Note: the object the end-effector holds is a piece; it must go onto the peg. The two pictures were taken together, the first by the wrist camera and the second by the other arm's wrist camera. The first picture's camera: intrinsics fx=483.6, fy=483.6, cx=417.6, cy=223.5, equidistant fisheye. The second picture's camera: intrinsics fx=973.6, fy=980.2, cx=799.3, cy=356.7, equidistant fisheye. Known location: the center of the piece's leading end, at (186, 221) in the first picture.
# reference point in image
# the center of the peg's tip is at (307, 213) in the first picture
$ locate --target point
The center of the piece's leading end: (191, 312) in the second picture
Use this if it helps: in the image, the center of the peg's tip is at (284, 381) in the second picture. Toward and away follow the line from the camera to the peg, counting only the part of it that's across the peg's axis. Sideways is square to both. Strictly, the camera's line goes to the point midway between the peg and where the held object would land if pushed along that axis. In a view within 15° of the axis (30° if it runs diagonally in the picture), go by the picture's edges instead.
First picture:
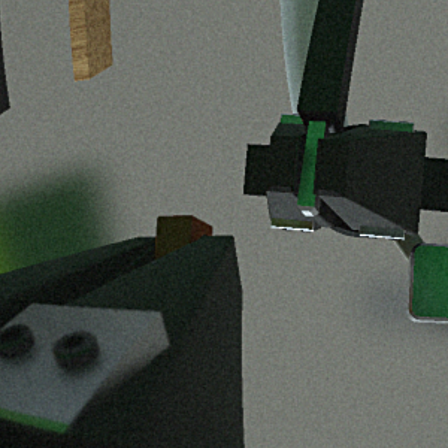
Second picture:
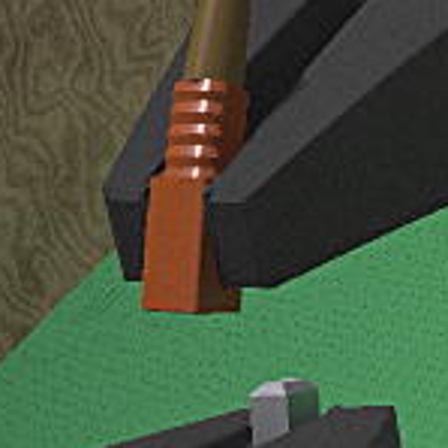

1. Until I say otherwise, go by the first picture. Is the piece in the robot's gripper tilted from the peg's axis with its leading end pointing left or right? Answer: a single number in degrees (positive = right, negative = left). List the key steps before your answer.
Leading end at (186, 221)
10 mm back along its center line: (183, 264)
If it were straight, that would be at (179, 264)
The difference has a component of 3.9 px right
At about 4.22 px/mm, that's 3.9 / 4.22 = 0.9 mm
Its back end leans asin(0.9 / 10) = 5° that way, so its leading end points left
Answer: -5
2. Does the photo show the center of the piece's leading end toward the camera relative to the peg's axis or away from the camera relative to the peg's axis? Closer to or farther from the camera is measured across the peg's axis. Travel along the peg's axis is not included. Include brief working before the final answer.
The first picture: leading end at (186, 221), peg at (307, 213)
The second picture: leading end at (191, 312), peg at (284, 381)
Let g be the gap along the axis, d the offset away from the first picture's camera, and s the offset to the right in the first picture
s ≈ -29.7 mm
In the first picture it looks 5.3 mm out along the axis: 0.98 g + 0.19 d + 0.02 s = 5.3
In the second picture it looks -12.4 mm across the axis (right is positive): -0.73 d + 0.68 s = -12.4
Solving: g = 8.1 mm, d = -10.7 mm
Answer: Toward
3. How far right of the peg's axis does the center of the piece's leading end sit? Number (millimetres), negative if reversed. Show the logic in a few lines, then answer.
Leading end at (186, 221), peg at (307, 213)
Gap along the axis ≈ 8.1 mm
Pushed straight on, it lands at (191, 187)
Its miss has a component of 118.9 px left
Scale that way ≈ 4.0 px/mm
Offset = 118.9 / 4.0 = 29.7 mm
Answer: -29.7
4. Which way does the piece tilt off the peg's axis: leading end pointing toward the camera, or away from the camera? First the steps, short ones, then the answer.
If it were straight, the piece would be seen about 82° from end-on
It's seen about 79° from end-on
Its back end leans 82 - 79 = 3° toward the camera, so its leading end points away from the camera
Answer: Away
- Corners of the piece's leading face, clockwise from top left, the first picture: (156, 215), (192, 214), (214, 226), (180, 227)
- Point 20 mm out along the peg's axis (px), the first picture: (298, 290)
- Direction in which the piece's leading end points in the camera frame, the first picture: [-0.02, -0.98, 0.21]
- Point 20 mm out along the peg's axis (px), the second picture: (277, 190)
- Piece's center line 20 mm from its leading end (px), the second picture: (203, 160)
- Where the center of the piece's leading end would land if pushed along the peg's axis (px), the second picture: (195, 373)
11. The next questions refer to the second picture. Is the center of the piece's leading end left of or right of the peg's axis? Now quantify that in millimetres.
10.9 mm left
